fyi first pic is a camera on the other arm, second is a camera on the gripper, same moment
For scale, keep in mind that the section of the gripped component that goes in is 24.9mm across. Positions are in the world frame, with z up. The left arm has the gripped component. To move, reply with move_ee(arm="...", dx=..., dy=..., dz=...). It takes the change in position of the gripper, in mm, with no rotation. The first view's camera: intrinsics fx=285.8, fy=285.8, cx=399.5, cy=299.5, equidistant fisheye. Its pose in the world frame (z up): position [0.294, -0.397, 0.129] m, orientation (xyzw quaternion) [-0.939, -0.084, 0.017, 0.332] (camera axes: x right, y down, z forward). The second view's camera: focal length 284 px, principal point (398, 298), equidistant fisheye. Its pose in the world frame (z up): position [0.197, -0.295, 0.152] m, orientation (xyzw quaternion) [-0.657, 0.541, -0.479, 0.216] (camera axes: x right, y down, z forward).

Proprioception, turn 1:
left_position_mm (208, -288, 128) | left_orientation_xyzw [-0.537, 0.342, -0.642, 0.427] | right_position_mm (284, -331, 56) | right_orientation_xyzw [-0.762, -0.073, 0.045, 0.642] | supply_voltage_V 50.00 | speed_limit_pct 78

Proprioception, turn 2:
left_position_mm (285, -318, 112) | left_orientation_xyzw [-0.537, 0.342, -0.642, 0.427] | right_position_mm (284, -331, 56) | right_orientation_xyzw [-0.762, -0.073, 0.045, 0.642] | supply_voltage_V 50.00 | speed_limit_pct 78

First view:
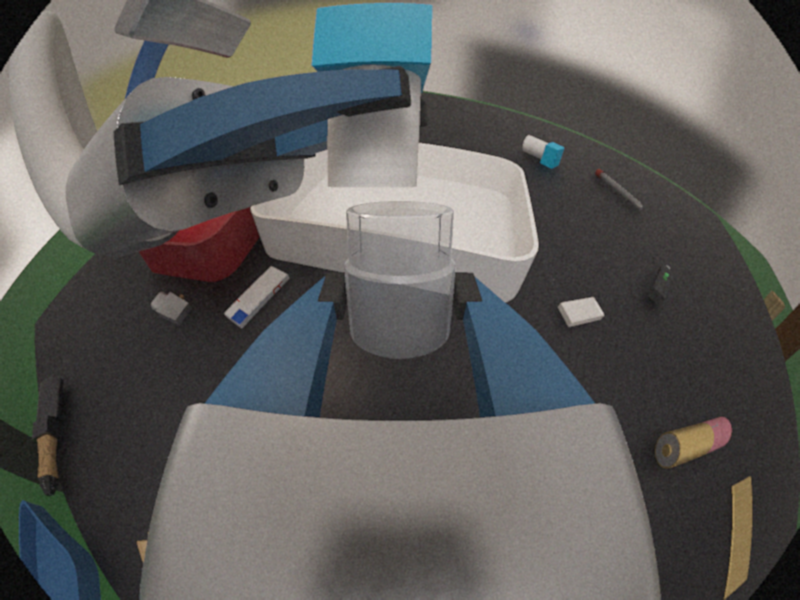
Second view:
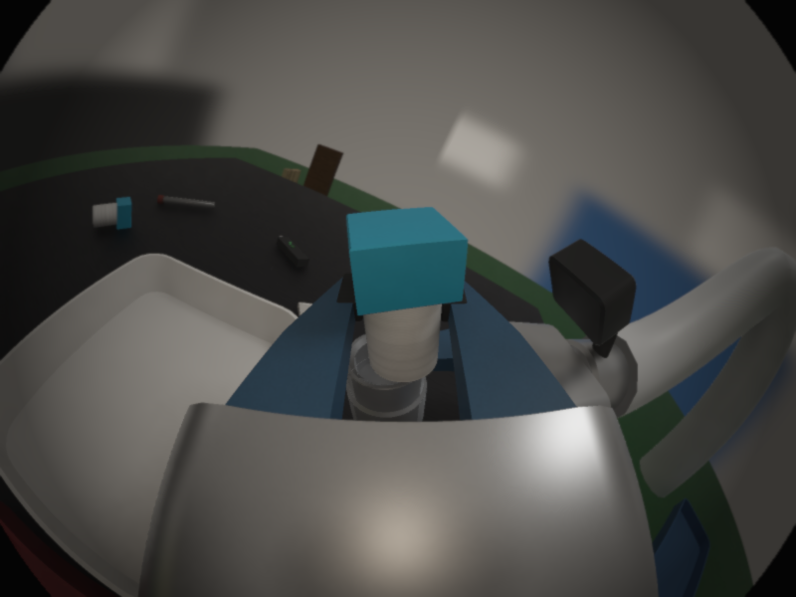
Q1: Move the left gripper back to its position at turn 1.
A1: move_ee(arm="left", dx=-77, dy=30, dz=16)
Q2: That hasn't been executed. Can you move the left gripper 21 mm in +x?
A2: move_ee(arm="left", dx=21, dy=0, dz=0)
